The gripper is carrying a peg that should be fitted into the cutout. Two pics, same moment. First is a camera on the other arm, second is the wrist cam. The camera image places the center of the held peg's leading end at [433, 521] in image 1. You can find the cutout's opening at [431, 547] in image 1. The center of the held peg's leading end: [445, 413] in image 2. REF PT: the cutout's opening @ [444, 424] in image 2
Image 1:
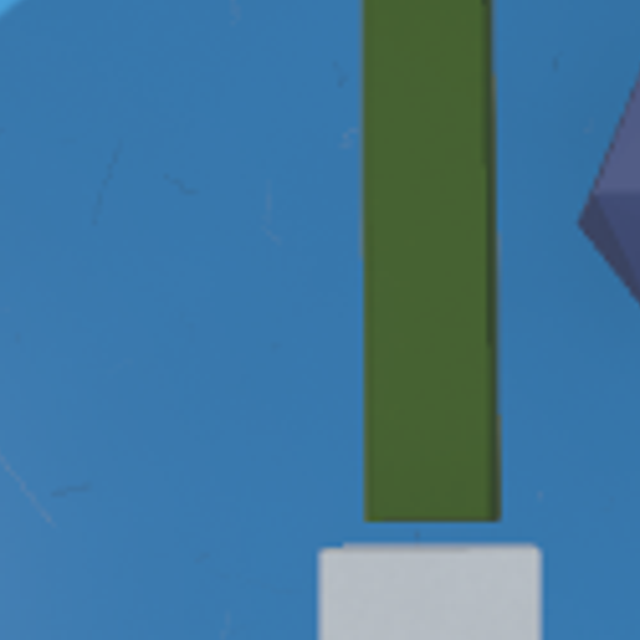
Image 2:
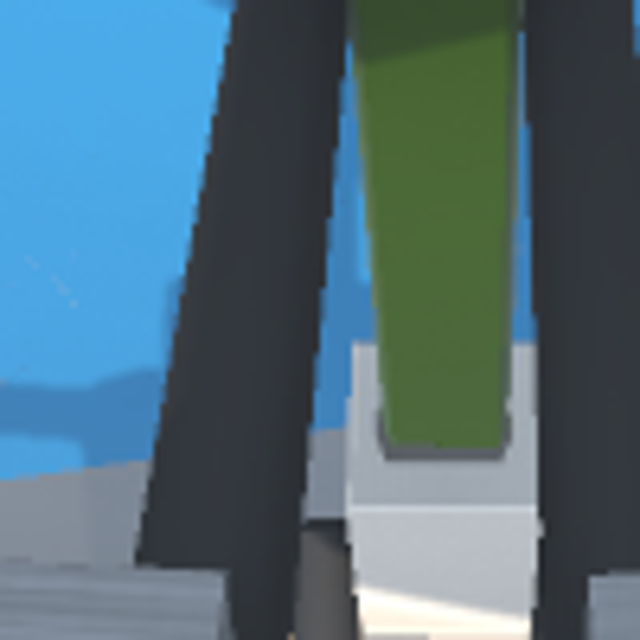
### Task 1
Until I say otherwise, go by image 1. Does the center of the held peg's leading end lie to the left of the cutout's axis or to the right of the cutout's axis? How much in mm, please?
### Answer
0.1 mm right
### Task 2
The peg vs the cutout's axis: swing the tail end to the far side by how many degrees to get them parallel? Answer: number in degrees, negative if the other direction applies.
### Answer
0
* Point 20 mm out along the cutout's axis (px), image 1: [429, 253]
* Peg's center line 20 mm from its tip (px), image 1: [429, 228]
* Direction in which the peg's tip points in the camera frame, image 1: [0.01, 1.00, 0.03]
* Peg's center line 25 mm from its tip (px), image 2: [441, 255]
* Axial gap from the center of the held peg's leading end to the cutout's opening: 1.7 mm
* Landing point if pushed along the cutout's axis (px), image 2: [446, 423]
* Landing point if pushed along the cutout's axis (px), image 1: [433, 547]
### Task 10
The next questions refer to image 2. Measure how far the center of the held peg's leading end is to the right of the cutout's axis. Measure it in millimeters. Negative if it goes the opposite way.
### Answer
+0.1
